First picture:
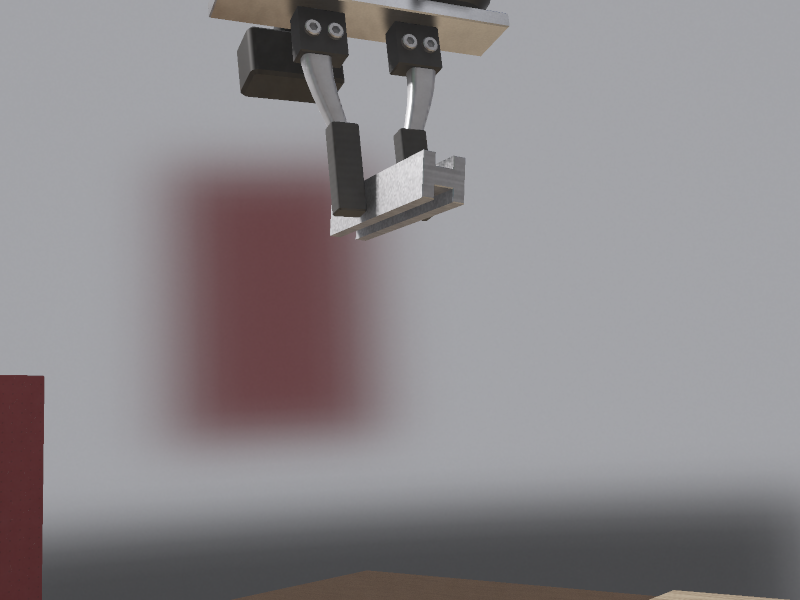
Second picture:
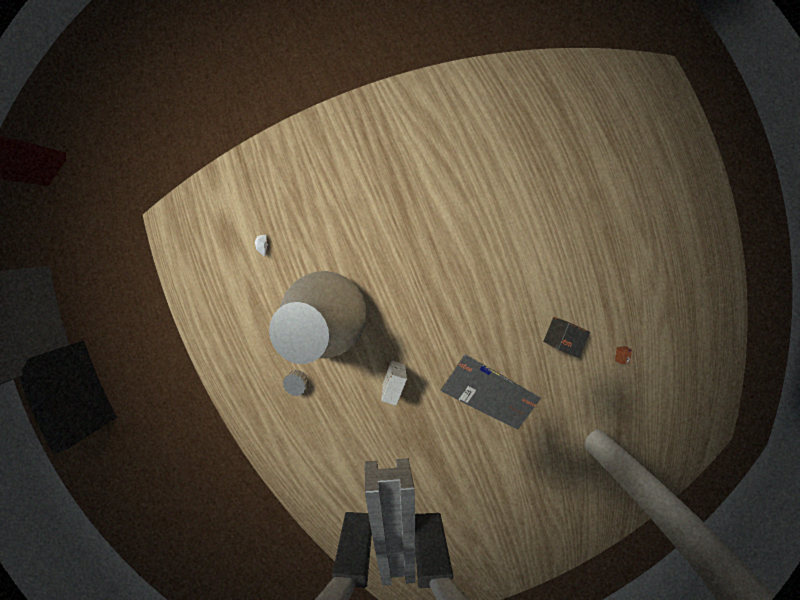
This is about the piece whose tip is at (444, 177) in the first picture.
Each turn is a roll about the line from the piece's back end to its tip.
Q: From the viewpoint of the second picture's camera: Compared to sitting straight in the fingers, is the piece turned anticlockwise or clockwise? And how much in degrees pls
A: 5° anticlockwise
